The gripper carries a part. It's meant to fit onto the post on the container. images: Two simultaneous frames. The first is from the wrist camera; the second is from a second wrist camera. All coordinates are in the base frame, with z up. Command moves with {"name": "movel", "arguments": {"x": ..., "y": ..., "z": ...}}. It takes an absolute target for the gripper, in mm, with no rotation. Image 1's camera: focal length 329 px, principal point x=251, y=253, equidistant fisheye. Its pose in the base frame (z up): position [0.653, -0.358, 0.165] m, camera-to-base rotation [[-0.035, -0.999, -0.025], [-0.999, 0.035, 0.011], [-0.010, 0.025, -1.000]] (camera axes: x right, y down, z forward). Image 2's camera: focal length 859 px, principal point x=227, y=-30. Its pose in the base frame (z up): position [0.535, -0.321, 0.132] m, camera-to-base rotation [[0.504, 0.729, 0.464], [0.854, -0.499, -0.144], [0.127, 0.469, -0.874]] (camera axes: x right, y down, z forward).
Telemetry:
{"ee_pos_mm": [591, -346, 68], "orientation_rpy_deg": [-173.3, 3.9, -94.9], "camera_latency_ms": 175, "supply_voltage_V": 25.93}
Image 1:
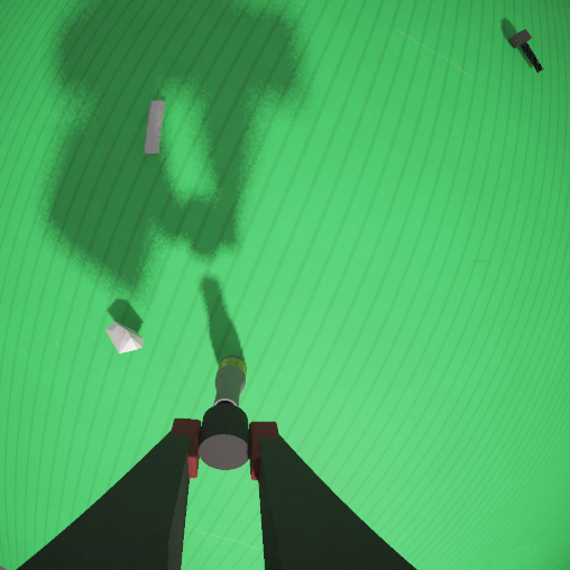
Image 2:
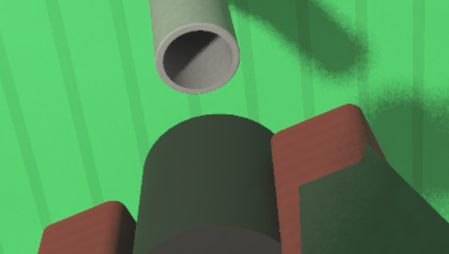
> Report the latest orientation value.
[-173.3, 3.9, -94.9]
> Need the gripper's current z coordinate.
68 mm
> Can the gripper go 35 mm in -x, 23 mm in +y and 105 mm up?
{"name": "movel", "arguments": {"x": 556, "y": -323, "z": 173}}
